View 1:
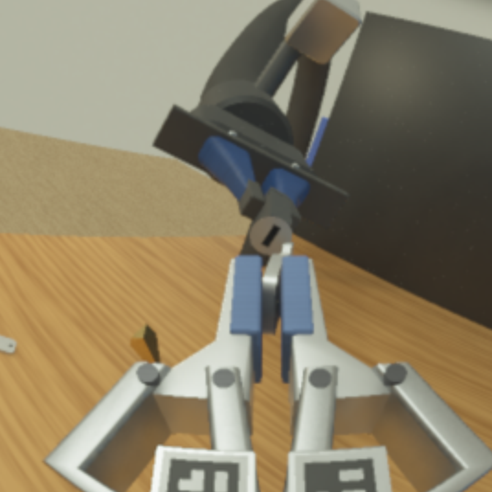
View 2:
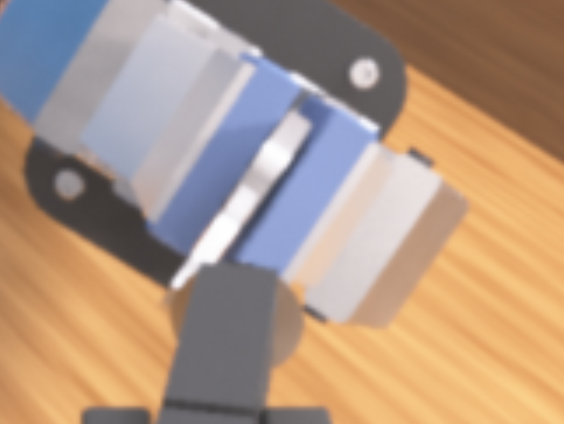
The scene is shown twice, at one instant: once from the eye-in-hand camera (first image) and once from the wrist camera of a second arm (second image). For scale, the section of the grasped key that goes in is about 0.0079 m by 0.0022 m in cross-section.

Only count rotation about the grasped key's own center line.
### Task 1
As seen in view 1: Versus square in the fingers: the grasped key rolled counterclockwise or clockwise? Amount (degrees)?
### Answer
Clockwise, 2°
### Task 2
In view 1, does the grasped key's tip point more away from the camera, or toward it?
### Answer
Away
